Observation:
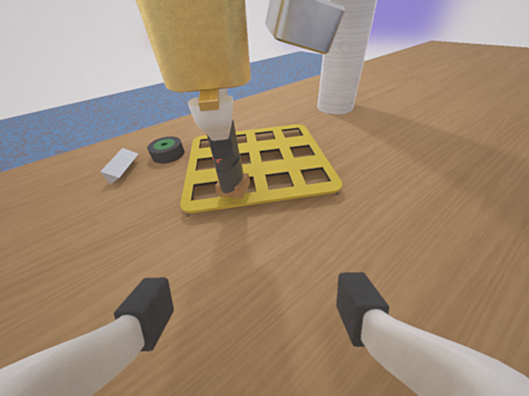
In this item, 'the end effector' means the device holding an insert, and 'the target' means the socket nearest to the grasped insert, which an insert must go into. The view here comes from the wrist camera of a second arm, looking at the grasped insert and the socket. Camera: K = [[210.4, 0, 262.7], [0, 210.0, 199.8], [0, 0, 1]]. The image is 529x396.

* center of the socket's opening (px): [242, 185]
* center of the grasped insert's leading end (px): [234, 190]
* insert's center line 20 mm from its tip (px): [231, 175]
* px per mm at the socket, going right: 0.9
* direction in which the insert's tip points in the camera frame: [0.09, 0.77, 0.63]
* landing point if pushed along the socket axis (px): [235, 192]

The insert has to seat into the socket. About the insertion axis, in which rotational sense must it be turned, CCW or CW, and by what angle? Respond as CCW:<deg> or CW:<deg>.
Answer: CCW:23

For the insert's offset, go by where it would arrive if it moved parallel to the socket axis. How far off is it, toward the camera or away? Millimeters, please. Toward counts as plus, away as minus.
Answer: +9.8 mm

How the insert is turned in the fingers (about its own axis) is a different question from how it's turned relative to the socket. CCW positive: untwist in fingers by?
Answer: +23°

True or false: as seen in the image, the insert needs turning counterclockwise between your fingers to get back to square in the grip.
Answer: True

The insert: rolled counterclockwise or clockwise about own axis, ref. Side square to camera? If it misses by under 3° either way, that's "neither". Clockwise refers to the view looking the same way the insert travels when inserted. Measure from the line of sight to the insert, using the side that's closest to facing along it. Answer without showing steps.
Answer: clockwise

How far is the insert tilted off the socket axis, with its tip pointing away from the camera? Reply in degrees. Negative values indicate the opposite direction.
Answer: -6

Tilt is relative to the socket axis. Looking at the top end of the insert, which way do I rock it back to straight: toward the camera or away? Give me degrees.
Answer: Toward the camera, 6°
